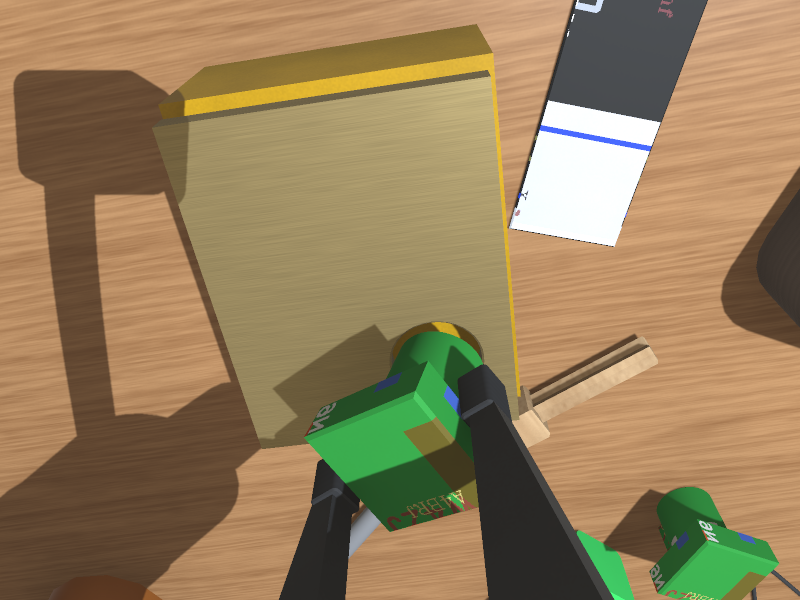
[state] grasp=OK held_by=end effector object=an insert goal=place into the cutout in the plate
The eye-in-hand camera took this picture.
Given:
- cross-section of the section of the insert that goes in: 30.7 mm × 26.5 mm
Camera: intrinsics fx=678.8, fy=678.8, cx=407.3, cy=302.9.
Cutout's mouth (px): [436, 361]
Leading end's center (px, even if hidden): [441, 366]
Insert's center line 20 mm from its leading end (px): [423, 410]
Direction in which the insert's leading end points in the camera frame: [0.28, -0.53, 0.80]
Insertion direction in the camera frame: [0.00, -0.51, 0.86]
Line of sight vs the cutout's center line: 36°
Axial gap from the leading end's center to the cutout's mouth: 0.64 cm
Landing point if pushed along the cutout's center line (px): [440, 354]

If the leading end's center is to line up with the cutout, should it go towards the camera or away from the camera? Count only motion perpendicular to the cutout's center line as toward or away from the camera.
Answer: Away

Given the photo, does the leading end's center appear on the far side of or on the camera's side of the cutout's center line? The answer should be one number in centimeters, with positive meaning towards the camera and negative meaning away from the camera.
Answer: 0.27

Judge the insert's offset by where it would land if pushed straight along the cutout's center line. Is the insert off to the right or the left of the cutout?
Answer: It's off to the right.

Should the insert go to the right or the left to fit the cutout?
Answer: It should go to the left.

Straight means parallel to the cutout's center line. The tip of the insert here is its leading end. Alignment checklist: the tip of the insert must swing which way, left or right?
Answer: left

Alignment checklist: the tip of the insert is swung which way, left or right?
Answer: right

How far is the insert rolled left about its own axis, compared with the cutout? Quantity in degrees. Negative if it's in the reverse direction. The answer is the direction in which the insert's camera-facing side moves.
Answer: 29

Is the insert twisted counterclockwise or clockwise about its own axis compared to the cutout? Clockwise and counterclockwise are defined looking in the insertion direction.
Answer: Counterclockwise

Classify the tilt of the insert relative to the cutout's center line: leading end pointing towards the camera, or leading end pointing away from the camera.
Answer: Towards

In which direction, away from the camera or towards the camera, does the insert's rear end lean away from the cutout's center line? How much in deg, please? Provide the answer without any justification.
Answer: 2° away
